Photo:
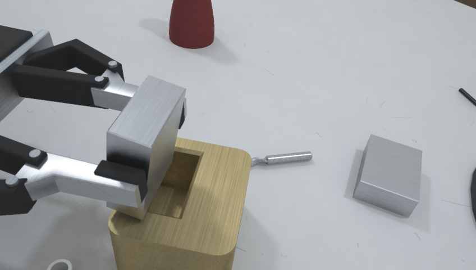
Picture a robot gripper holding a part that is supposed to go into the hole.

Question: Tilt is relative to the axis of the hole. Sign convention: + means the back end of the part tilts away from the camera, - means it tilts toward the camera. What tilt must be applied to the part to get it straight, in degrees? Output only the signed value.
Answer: +7
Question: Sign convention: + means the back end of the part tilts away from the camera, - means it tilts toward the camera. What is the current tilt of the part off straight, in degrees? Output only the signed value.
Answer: -7
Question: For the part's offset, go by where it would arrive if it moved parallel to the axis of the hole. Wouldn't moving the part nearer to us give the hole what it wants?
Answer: No
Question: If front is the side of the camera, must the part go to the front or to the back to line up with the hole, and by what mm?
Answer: To the back, 7 mm.
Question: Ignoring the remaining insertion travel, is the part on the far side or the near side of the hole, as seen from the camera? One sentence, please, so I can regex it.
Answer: It is on the near side.
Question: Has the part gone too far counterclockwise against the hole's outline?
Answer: No
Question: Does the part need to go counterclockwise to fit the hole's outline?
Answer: Yes
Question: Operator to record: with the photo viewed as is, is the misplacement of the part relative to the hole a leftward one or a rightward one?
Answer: Leftward
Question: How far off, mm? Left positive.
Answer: 15 mm
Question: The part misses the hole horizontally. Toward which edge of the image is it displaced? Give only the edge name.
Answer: left
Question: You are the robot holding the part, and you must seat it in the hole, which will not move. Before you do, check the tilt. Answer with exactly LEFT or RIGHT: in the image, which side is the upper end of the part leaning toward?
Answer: RIGHT
